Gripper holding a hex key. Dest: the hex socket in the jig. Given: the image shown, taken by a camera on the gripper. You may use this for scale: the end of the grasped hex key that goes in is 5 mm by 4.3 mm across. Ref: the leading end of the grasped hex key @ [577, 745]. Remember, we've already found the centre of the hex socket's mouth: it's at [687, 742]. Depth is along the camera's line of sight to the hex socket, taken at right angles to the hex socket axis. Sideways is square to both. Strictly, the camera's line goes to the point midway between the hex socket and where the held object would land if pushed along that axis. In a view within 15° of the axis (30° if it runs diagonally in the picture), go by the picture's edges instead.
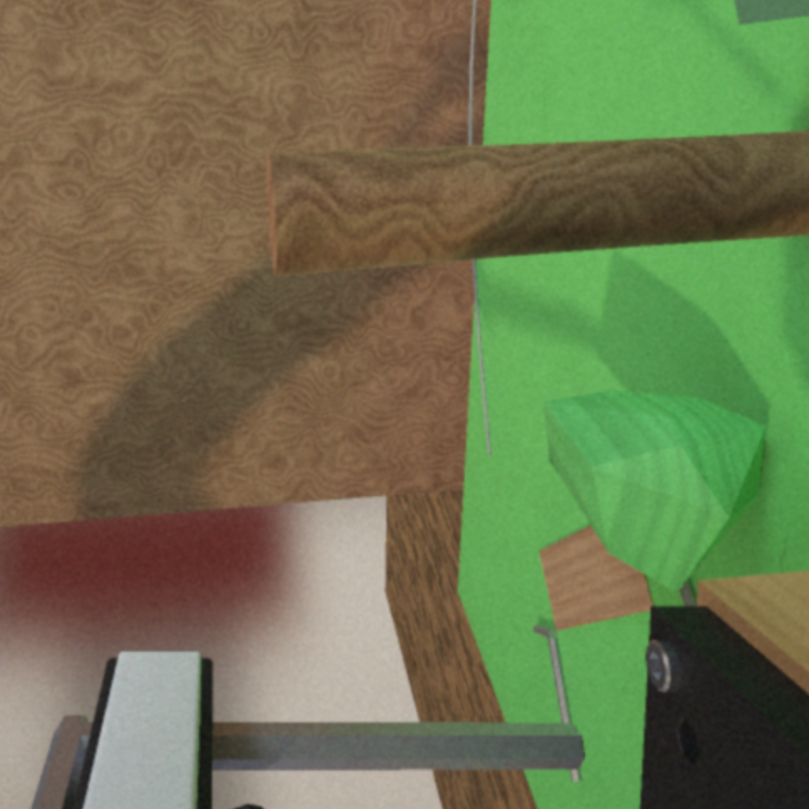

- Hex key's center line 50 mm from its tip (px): [174, 745]
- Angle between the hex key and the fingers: 90°
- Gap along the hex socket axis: 16.1 mm
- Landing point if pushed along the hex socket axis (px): [702, 745]
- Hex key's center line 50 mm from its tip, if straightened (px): [174, 747]

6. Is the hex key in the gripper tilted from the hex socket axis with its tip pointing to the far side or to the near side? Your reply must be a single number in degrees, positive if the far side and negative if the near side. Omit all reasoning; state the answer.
0

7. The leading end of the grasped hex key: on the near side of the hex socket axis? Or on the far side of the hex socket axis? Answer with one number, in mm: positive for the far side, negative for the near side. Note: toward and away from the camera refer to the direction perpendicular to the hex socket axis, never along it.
-3.7

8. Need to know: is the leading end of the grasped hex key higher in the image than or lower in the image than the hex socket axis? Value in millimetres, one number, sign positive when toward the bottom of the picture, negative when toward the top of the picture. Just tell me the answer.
0.3
